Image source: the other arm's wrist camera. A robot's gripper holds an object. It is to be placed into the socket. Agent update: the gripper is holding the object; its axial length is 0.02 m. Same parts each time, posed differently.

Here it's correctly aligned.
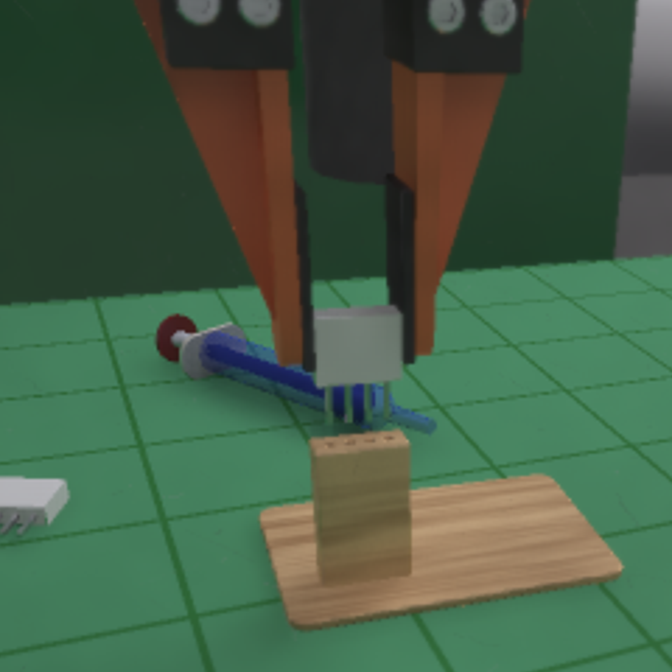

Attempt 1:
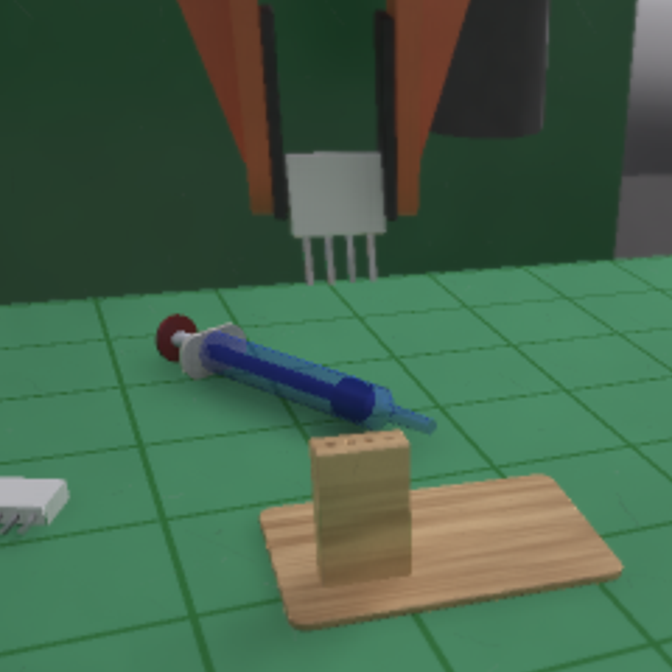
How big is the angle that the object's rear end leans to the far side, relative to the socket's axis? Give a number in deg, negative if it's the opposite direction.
9
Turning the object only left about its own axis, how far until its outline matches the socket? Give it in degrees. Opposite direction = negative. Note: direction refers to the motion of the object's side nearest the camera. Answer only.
-1
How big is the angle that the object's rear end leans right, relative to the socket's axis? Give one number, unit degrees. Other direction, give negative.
-2
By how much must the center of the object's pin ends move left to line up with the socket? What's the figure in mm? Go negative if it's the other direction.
-1.9
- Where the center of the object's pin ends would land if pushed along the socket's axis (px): (349, 440)

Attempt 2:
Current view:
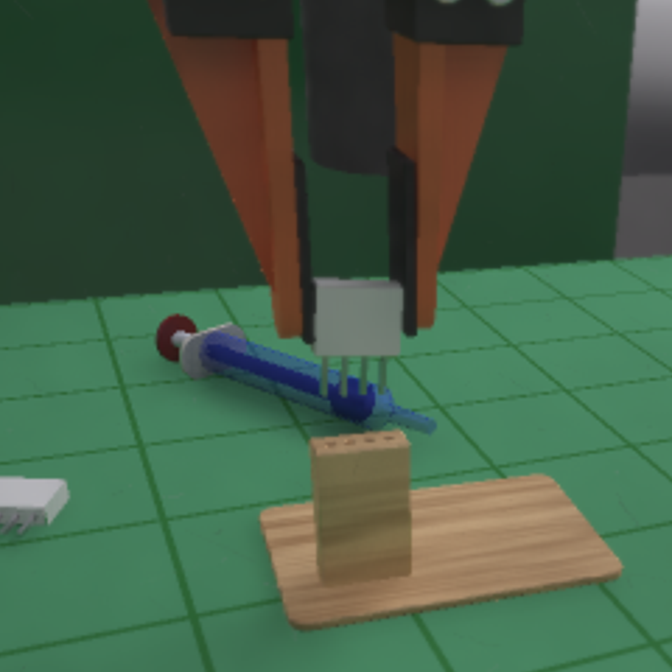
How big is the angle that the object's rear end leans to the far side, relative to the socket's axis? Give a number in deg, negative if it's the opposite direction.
1
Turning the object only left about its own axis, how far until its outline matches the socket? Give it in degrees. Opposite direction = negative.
0
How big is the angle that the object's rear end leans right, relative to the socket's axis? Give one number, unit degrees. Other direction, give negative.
4
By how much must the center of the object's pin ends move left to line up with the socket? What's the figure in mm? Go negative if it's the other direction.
-0.8
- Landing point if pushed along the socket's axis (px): (354, 433)

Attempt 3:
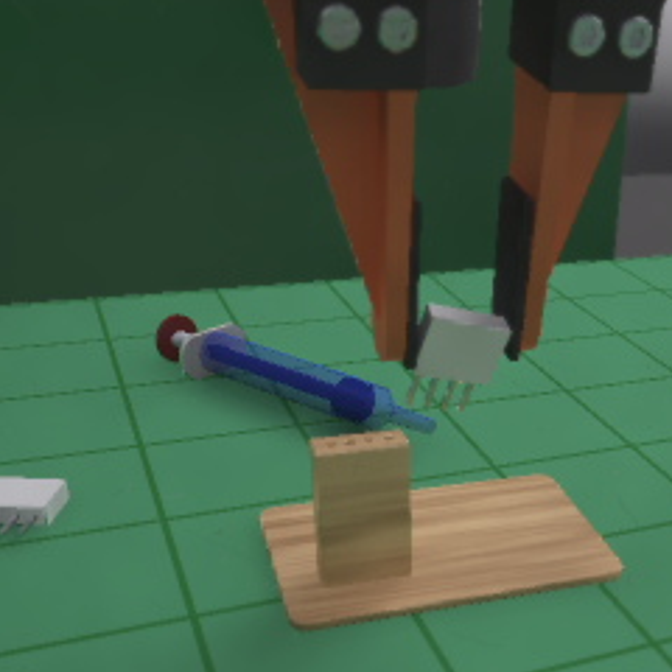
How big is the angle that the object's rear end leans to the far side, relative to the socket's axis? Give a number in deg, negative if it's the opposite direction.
-13
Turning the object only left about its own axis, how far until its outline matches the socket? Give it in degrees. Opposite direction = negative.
0
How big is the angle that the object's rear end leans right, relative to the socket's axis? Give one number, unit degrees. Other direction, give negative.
18
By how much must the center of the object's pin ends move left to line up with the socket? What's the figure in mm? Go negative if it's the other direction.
13.6
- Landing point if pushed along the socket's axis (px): (433, 426)

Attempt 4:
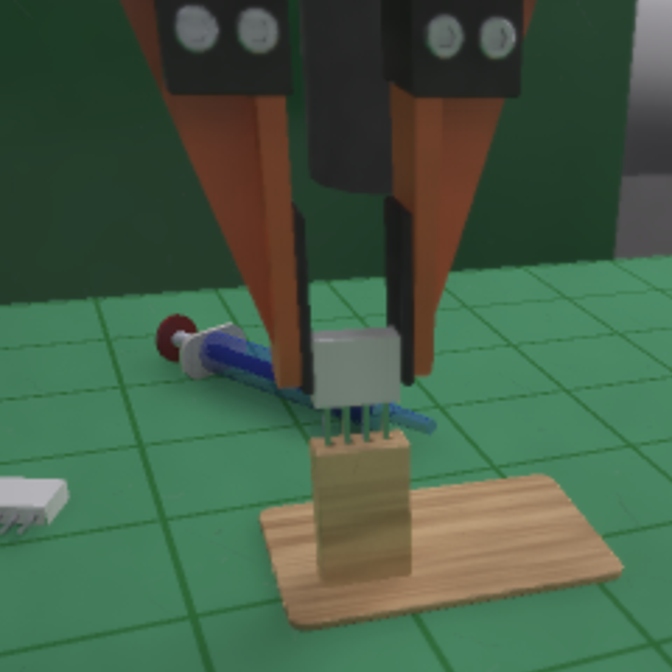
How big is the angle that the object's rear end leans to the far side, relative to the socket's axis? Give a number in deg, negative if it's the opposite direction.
0
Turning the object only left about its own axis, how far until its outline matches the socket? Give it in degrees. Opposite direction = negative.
0
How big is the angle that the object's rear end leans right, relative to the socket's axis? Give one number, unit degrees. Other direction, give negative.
1
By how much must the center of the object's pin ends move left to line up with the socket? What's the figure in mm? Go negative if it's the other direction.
-0.5
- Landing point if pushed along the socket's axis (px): (357, 445)

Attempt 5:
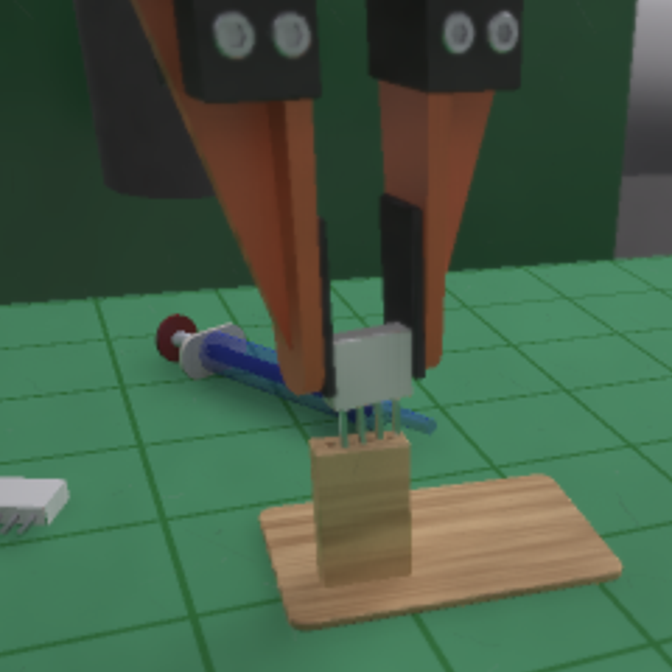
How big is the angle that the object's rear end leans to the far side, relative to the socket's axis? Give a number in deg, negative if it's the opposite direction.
0
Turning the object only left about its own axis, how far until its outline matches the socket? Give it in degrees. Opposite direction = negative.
14
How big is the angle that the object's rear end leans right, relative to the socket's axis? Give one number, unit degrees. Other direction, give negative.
-1
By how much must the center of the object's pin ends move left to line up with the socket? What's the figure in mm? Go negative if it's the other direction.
2.0
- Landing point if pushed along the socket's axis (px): (371, 444)

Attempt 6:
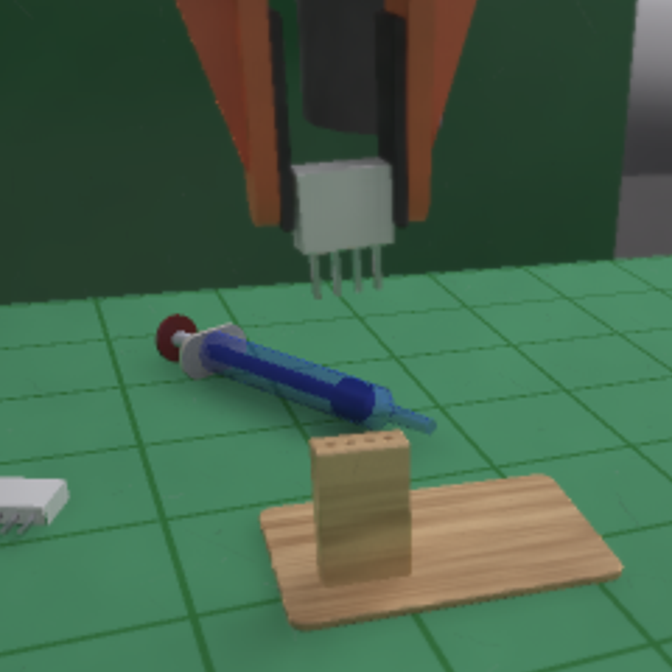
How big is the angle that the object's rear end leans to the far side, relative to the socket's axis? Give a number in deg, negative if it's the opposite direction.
-3
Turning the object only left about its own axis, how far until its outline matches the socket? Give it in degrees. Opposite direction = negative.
10
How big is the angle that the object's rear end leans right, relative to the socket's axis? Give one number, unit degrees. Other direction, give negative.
-2
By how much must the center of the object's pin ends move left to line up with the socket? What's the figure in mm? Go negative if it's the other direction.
-1.0
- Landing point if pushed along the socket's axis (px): (354, 453)

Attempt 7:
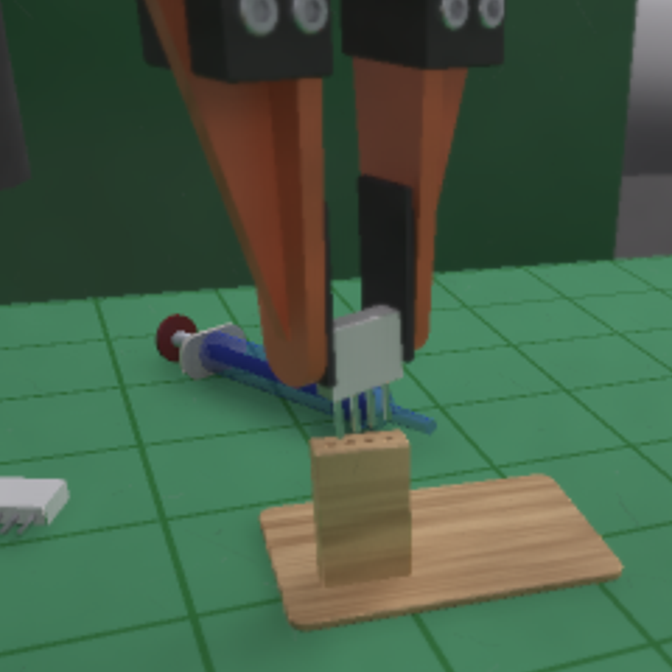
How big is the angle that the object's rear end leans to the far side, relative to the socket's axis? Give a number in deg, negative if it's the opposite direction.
-1
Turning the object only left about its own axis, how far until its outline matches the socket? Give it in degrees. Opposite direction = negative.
26
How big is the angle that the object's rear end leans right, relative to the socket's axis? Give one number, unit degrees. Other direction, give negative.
-2
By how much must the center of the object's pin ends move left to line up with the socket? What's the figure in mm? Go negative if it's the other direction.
1.0
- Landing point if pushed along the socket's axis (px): (365, 450)
